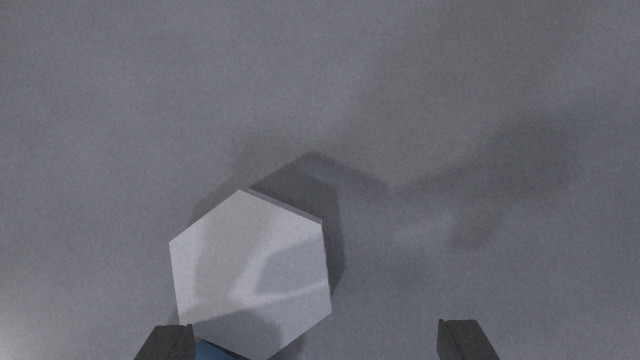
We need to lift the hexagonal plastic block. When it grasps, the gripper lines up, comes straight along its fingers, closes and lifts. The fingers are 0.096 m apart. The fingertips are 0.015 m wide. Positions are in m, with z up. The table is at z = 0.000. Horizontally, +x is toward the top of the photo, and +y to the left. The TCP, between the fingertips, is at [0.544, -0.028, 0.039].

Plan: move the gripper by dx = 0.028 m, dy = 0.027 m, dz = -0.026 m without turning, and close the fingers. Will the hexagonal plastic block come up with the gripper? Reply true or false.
true
